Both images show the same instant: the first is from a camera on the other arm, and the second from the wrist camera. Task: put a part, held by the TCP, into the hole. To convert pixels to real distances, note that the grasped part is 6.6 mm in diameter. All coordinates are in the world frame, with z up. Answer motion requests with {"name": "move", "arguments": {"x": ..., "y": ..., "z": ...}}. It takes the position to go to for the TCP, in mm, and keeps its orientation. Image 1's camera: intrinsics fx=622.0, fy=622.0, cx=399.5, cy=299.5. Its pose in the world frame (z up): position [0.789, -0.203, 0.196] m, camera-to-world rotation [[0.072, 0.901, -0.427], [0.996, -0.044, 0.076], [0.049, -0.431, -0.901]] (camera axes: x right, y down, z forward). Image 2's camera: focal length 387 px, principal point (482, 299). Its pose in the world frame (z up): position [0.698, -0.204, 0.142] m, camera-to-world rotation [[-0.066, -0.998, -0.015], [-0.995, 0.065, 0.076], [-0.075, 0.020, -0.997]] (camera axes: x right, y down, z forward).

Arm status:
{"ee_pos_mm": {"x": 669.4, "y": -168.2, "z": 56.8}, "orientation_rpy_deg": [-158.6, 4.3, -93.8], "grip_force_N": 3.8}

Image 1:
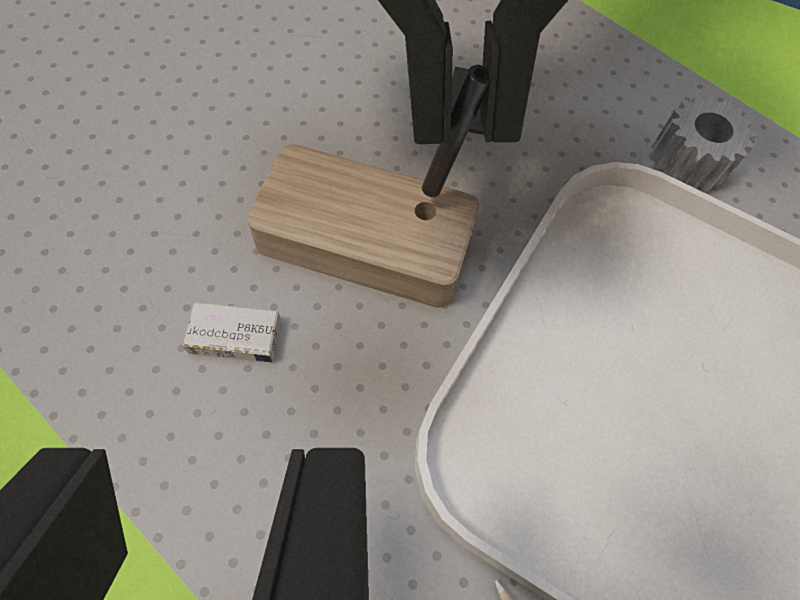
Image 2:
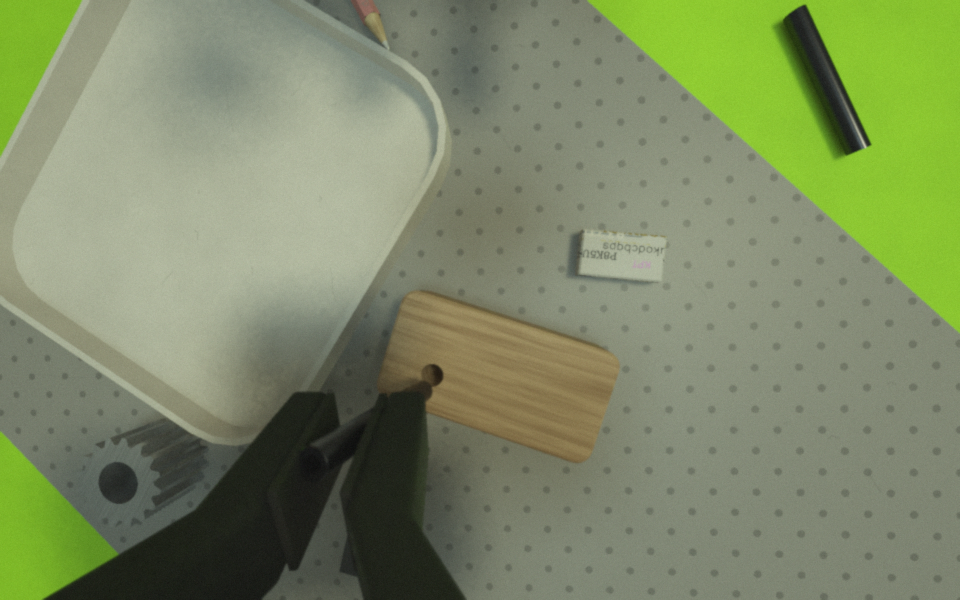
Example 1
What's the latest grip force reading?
3.8 N

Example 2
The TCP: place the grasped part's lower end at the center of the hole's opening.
{"name": "move", "arguments": {"x": 672.3, "y": -169.6, "z": 48.3}}

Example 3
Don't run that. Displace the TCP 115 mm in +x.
{"name": "move", "arguments": {"x": 784.4, "y": -168.2, "z": 56.8}}
